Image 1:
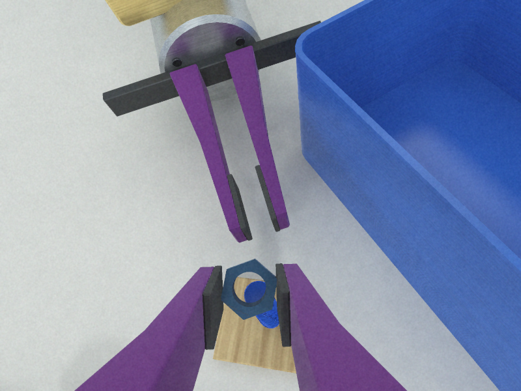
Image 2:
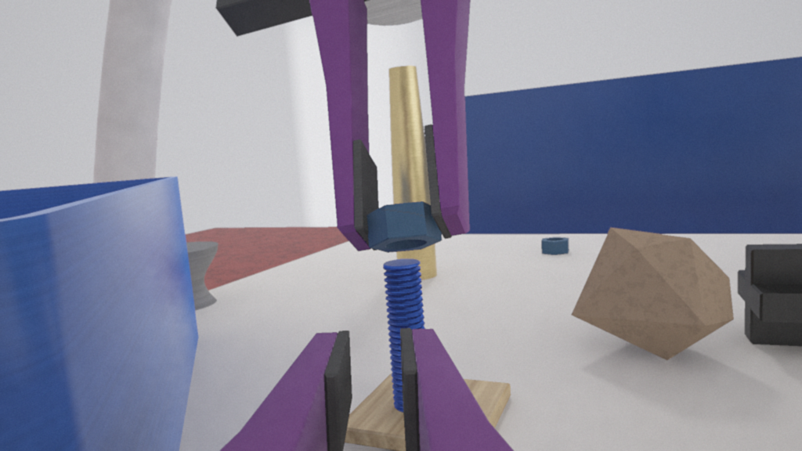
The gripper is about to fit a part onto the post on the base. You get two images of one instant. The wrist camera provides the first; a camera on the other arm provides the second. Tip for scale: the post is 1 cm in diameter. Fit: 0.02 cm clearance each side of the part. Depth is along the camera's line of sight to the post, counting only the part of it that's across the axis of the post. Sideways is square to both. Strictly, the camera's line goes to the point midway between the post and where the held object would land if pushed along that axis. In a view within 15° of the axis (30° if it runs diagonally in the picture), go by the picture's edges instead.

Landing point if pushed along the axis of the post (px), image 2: x=407, y=263
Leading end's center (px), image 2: x=406, y=244
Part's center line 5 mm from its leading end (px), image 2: x=403, y=225
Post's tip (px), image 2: x=401, y=262
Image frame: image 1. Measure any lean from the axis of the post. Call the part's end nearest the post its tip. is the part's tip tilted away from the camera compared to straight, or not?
yes
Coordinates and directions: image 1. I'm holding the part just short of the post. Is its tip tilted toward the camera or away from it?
Away from the camera.
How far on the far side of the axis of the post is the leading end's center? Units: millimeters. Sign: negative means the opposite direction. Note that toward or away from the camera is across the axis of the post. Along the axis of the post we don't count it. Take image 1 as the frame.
2
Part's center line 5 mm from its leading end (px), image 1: x=249, y=288
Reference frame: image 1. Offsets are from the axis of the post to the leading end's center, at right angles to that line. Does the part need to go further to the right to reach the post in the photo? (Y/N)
Y
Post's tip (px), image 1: x=257, y=294
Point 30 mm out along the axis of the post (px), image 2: x=392, y=143
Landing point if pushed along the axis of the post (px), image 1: x=252, y=290
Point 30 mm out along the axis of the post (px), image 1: x=241, y=266
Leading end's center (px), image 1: x=250, y=286
